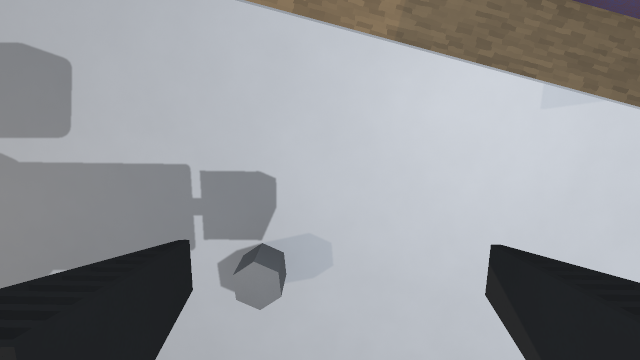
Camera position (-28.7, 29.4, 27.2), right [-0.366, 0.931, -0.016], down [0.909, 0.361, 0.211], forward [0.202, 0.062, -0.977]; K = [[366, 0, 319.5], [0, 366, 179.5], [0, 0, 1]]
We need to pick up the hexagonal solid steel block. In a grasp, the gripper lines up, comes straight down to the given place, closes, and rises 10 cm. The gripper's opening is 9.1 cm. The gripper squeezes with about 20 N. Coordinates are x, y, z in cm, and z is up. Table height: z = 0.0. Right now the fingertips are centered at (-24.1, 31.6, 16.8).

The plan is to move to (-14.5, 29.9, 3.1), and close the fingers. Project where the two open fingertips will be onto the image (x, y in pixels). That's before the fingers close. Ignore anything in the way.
(197, 289) and (323, 291)

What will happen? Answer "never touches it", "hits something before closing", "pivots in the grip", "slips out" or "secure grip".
secure grip

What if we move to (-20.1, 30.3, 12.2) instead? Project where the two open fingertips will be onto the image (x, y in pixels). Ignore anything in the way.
(172, 289) and (375, 292)

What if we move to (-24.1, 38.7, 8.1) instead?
(369, 240) and (535, 243)
